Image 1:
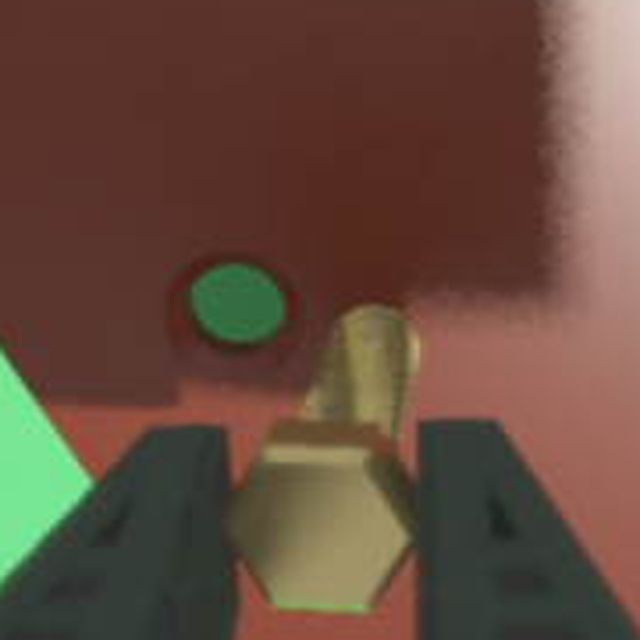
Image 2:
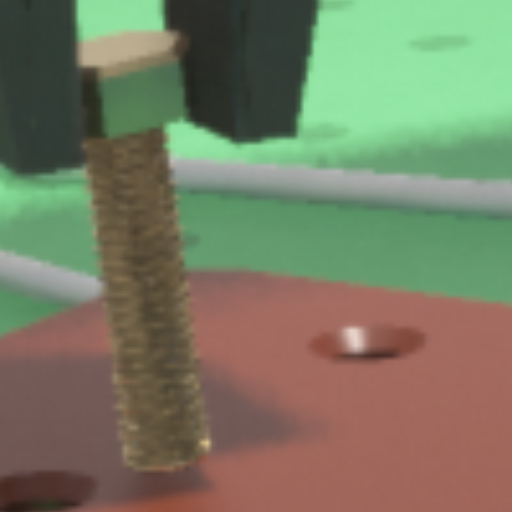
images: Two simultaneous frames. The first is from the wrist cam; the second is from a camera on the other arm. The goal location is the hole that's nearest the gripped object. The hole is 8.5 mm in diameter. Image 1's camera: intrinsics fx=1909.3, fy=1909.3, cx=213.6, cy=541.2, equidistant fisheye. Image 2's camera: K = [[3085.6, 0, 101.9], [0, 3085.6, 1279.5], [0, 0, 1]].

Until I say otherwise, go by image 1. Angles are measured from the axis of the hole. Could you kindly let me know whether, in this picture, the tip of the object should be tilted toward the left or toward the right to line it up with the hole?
The tip should be tilted toward the left.

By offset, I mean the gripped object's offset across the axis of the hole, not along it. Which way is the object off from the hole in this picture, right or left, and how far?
Right, 12.4 mm

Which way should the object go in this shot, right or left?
It should go left.

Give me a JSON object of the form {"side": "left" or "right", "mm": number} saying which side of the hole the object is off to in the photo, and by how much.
{"side": "right", "mm": 12.4}
